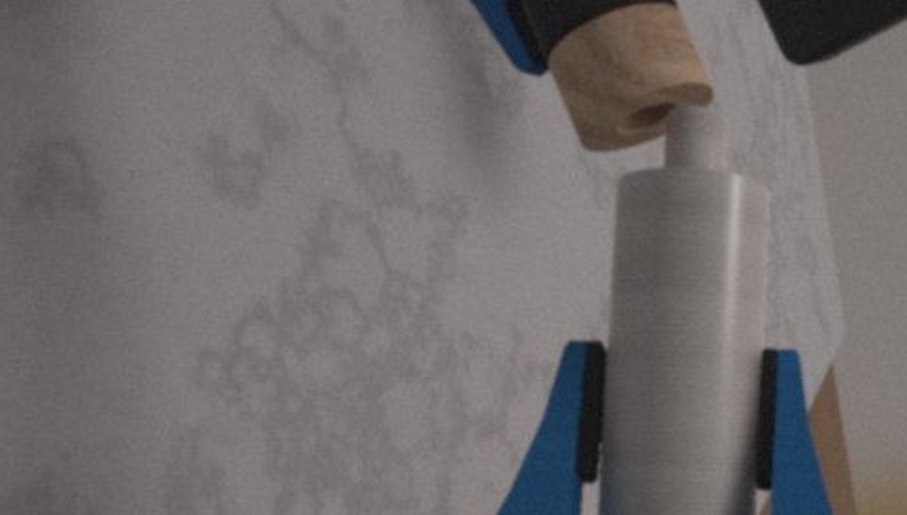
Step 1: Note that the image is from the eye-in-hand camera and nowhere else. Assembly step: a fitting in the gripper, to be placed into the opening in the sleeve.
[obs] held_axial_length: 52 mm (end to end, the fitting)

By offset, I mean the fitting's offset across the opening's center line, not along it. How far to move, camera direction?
2.7 mm away from the camera.

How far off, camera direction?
2.7 mm too close to the camera.

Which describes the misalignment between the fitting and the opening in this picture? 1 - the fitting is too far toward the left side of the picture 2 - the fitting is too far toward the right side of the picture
2

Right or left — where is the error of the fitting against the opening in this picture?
Right

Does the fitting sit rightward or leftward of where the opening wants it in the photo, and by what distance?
Rightward, 5.2 mm

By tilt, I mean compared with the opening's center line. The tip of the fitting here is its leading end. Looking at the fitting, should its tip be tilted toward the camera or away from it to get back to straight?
toward

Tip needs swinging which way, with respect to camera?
Toward the camera.

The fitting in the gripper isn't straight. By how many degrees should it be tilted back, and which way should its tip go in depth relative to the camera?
4°, tip toward the camera

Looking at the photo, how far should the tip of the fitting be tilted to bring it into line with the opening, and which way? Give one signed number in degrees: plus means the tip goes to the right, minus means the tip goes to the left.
-25°
